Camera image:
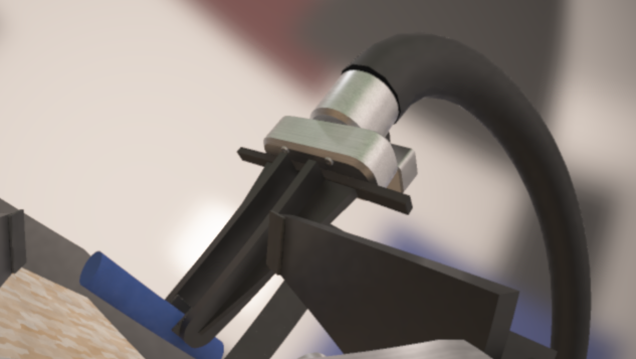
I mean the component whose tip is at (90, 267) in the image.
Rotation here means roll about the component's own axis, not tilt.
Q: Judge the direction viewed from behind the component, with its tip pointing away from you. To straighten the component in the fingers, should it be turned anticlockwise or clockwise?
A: Anticlockwise
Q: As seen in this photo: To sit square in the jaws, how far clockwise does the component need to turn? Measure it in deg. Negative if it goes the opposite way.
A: 29.7
